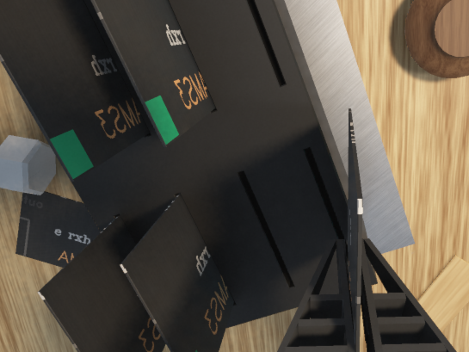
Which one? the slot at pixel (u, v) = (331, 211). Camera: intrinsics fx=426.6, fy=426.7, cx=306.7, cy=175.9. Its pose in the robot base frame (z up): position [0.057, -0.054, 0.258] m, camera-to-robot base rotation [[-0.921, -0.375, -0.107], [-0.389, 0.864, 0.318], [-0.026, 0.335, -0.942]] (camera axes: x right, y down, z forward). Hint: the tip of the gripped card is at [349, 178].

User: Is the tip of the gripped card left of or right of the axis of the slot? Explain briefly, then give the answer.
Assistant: Tip at [349, 178], slot at [331, 211]
Gap along the axis ≈ 1.1 mm
Pushed straight in, it lands at [349, 177]
Its miss has a component of 21.9 px right
Scale that way ≈ 2.56 px/mm
Offset = 21.9 / 2.56 = 8.6 mm
Answer: Right
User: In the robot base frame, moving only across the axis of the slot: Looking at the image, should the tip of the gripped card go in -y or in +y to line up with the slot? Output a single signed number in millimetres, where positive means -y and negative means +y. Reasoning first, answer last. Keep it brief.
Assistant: Move right ≈ -8.5 mm, along [-0.86, -0.51, 0.00]
Move away from the camera ≈ 13.6 mm, along [-0.51, 0.86, 0.00]
y: -8.5 × -0.51 + 13.6 × 0.86 = 16.0 mm
Answer: -16.0
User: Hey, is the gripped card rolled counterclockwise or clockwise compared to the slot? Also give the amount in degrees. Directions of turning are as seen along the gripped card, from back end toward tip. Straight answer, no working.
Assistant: 19 degrees clockwise
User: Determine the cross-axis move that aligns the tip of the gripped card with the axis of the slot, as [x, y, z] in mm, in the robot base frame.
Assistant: [0.4, 16.0, 0.0]
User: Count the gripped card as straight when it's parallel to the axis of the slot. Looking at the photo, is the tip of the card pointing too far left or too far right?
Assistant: It's pointing too far right.
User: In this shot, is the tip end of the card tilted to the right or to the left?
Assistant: It's tilted to the right.
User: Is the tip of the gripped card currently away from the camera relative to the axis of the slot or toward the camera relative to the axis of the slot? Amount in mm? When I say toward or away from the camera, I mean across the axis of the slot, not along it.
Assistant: 13.6 mm toward
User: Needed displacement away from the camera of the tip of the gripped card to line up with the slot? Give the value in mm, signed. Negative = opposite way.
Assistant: +13.6
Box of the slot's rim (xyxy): [304, 148, 355, 269]
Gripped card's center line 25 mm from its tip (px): [350, 204]
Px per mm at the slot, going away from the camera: 2.3
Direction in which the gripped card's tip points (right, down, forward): [0.07, -0.33, 0.94]
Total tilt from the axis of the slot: 3 degrees
